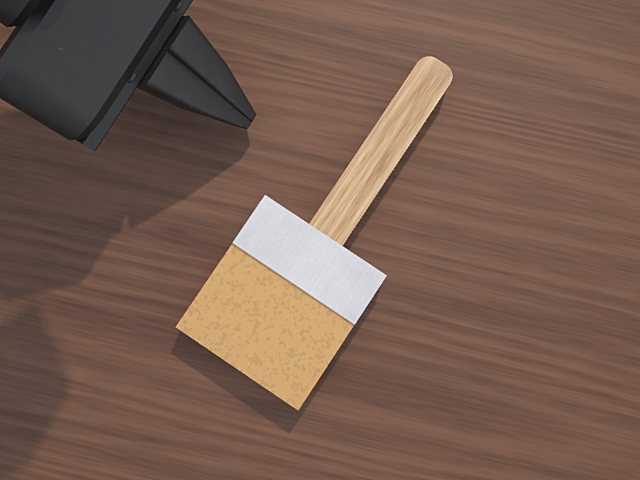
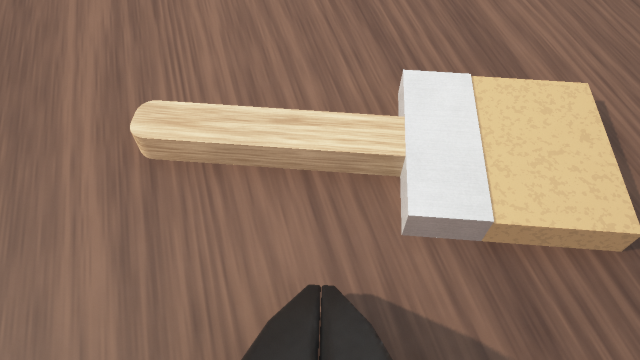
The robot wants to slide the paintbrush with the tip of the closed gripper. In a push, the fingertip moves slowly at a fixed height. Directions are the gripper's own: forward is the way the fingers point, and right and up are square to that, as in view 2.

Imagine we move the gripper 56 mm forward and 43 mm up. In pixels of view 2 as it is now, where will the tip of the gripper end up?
(327, 115)

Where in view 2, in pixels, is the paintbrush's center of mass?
(425, 147)

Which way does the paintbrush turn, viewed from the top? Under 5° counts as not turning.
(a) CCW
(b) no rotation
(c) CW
c
